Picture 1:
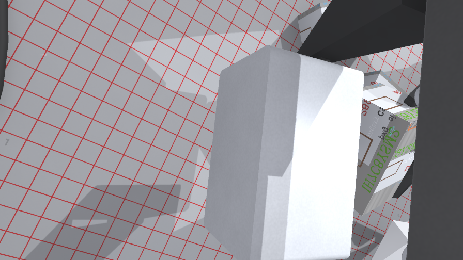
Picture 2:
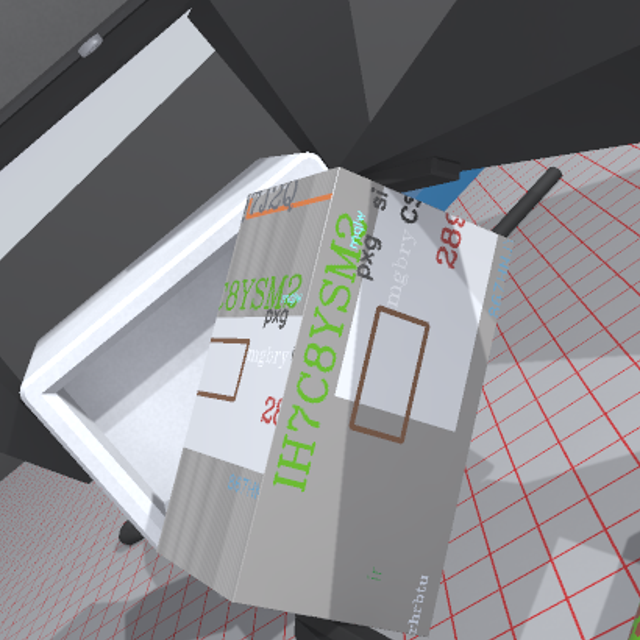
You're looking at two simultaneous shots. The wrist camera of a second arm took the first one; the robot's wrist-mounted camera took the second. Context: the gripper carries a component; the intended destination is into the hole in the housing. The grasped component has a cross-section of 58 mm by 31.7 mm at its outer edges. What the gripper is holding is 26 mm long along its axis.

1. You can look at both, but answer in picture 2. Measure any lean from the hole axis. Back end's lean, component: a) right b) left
a
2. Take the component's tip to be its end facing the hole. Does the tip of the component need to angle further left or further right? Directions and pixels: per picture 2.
Further right
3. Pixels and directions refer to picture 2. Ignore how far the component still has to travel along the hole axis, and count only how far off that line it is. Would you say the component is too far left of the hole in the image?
No
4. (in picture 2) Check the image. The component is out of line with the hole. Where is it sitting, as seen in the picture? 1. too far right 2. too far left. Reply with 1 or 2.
1
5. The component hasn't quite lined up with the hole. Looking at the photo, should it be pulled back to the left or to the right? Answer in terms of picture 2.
It should be pulled back to the left.
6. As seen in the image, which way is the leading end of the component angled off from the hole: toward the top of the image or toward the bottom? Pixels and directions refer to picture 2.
bottom
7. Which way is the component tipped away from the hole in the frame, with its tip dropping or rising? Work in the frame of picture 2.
dropping
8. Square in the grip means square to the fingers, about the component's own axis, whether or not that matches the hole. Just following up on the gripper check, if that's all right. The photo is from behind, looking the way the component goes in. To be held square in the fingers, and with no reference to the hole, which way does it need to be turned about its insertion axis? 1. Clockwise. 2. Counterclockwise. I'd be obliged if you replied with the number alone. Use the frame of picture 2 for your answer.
2
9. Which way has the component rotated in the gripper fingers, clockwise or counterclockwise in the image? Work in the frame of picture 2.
Clockwise
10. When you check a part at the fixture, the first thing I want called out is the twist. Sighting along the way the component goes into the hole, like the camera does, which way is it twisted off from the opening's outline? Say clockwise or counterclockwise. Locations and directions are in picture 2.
counterclockwise
